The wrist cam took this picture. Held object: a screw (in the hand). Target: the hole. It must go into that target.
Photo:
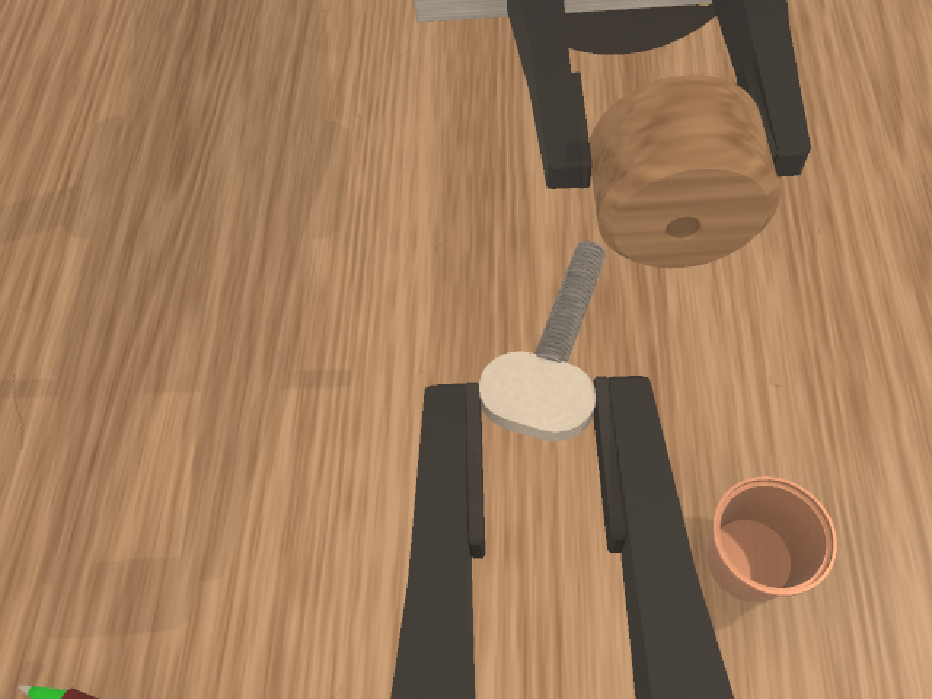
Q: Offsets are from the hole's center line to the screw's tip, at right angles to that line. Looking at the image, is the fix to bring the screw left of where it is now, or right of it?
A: The fix is to bring it right.

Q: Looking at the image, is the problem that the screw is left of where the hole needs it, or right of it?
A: It's left of it.

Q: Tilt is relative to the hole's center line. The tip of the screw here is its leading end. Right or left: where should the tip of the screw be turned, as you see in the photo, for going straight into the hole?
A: left

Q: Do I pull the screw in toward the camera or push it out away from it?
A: Push it out away from the camera, 7.9 mm.

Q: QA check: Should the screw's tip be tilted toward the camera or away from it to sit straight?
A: The tip should be tilted 8° toward the camera.

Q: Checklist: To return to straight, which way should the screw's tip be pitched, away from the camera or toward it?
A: The tip should be pitched 8° toward the camera.

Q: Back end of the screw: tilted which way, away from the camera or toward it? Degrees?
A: Toward the camera, 8°
